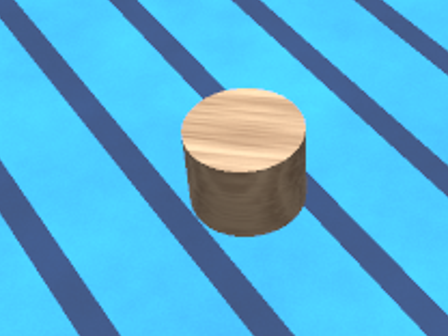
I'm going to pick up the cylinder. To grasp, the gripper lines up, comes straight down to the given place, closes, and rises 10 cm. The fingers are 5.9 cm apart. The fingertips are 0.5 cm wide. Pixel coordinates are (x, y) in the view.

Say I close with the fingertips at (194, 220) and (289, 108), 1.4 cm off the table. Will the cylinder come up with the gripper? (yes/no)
yes
